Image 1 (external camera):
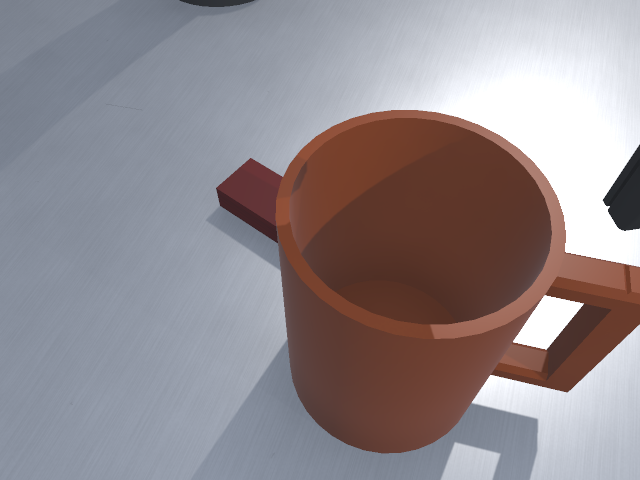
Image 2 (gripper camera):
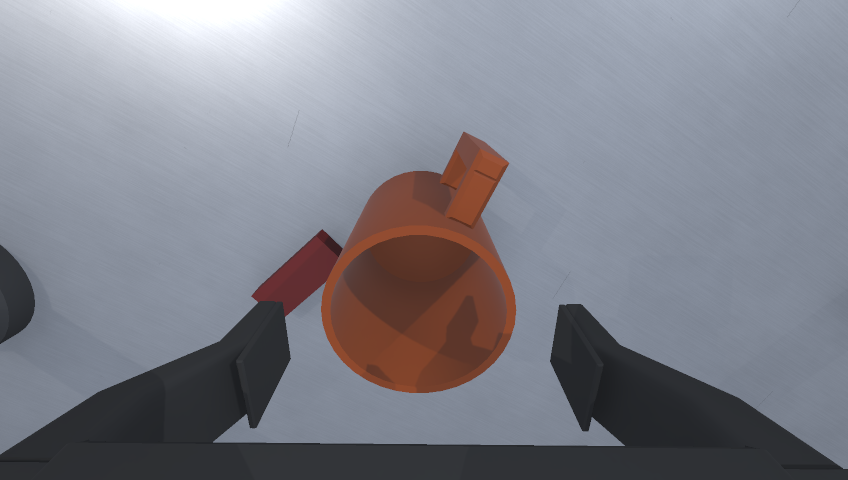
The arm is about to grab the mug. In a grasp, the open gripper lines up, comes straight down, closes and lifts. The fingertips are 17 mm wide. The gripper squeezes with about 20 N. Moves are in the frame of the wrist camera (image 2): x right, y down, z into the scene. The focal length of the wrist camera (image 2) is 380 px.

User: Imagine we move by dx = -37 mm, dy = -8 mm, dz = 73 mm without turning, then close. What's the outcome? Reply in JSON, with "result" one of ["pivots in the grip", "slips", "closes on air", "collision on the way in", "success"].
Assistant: {"result": "success"}

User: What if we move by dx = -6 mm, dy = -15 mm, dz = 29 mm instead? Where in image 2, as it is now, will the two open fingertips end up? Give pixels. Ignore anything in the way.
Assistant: (301, 264) and (507, 266)

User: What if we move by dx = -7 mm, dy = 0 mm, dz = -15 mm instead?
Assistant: (230, 347) and (545, 350)

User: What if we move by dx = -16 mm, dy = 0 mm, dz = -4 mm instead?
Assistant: (215, 334) and (492, 337)

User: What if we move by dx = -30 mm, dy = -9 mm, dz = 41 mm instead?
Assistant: (244, 280) and (432, 282)
